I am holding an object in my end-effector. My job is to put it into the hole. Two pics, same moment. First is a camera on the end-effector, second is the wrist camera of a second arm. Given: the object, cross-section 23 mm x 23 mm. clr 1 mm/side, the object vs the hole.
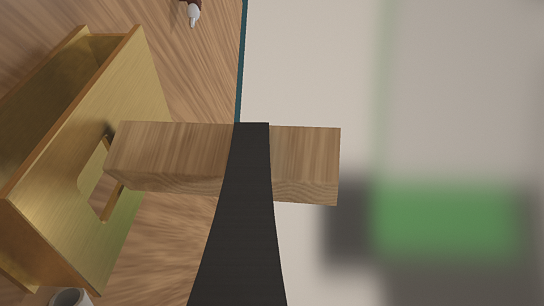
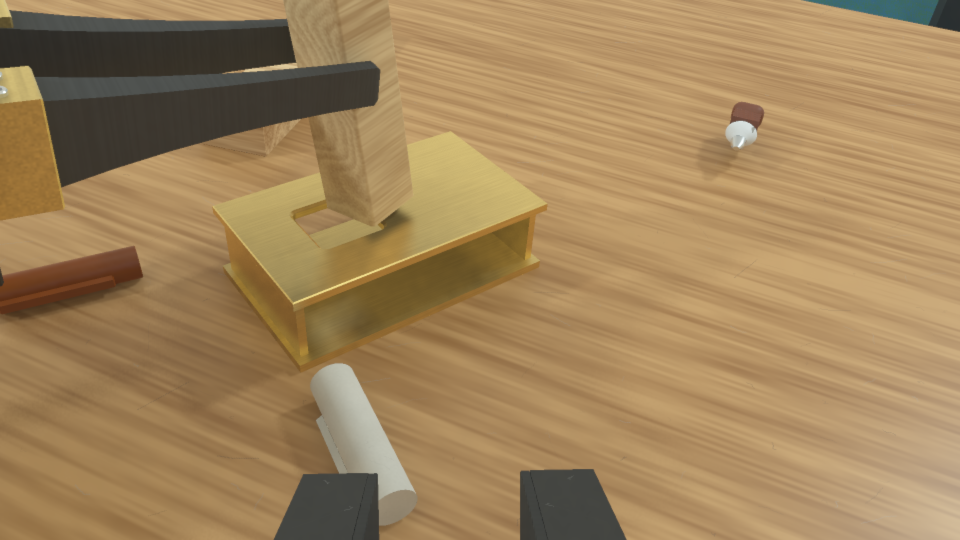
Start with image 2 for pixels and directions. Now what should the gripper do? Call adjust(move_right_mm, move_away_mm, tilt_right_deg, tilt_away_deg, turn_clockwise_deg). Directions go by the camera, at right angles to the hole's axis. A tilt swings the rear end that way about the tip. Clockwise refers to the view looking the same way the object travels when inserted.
adjust(-11.9, -5.9, 7, 0, 18)
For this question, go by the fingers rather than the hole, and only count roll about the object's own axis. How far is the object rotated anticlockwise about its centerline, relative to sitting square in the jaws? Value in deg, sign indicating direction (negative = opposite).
24
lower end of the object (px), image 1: (126, 156)
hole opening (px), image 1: (105, 179)
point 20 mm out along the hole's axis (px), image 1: (154, 180)
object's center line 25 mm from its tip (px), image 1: (181, 159)
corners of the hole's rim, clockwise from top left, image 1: (106, 134), (127, 176), (104, 223), (76, 182)
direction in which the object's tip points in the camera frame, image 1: [-0.98, -0.05, 0.18]
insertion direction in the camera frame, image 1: [-1.00, -0.02, 0.07]
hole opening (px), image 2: (338, 219)
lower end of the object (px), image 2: (370, 201)
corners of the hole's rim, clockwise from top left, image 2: (290, 213), (351, 192), (386, 226), (323, 249)
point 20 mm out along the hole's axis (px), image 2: (335, 171)
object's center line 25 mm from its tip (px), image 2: (360, 141)
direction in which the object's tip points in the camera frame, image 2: [0.05, 0.76, 0.64]
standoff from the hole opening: 3 mm
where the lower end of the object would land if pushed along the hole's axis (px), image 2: (370, 208)
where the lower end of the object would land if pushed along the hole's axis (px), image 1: (119, 156)
